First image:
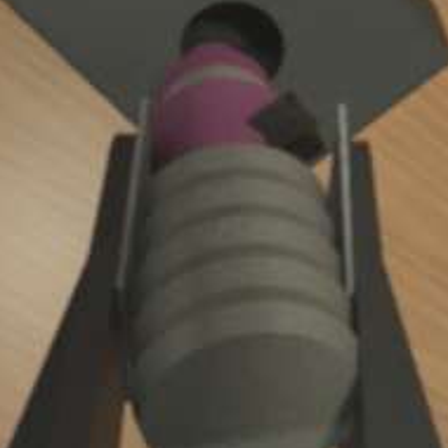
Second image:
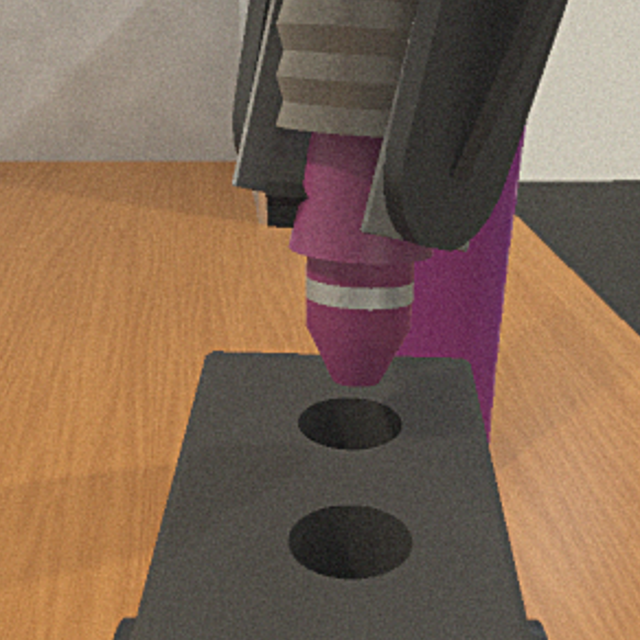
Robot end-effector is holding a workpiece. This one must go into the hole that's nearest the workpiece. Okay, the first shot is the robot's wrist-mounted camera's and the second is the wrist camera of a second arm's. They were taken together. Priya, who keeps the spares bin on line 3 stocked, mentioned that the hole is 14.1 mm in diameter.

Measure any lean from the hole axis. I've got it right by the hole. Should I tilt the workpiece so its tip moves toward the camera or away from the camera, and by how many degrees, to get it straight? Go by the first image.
Tip away from the camera, 8.0°

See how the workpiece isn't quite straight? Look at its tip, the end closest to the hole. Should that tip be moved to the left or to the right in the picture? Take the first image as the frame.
Right

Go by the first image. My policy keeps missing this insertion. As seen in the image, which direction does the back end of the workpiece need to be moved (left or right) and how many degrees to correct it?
Left, 7.2 degrees

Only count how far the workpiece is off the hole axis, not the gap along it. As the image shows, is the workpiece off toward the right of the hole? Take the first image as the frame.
No

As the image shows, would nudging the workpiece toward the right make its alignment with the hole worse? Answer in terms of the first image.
No

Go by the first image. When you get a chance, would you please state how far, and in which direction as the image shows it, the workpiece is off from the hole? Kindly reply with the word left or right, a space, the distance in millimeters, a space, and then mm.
left 3 mm

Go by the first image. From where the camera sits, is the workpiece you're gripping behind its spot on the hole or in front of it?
In front
